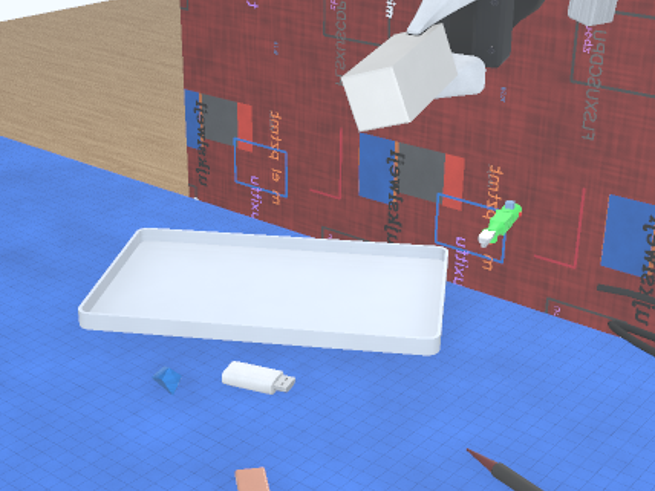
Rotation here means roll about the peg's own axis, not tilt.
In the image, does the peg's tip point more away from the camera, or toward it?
toward

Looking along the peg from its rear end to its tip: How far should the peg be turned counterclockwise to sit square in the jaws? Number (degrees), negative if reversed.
20

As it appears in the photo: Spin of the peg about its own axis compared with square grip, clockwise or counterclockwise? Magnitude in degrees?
counterclockwise, 20 degrees

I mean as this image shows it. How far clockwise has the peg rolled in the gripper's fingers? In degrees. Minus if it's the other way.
-20

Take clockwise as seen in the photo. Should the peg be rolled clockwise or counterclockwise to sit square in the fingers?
clockwise
